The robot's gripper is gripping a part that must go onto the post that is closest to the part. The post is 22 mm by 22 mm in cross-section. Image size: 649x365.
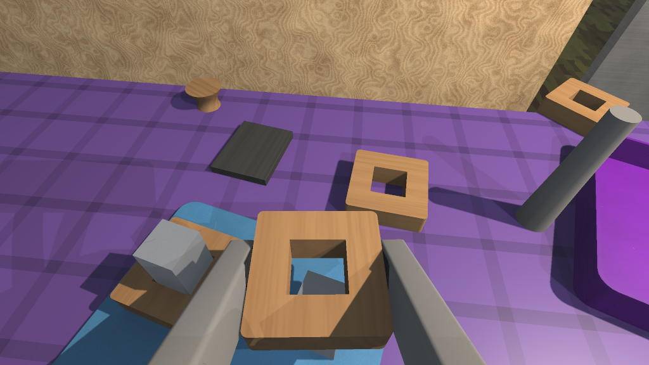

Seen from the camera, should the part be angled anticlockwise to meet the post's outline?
No

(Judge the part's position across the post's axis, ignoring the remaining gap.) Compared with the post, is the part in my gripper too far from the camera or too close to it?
It's too far from the camera.

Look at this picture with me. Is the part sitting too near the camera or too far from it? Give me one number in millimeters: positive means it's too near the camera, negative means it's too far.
-6 mm

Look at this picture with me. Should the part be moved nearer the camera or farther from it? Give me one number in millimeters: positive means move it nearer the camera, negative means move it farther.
+6 mm

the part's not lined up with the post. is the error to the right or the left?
to the left
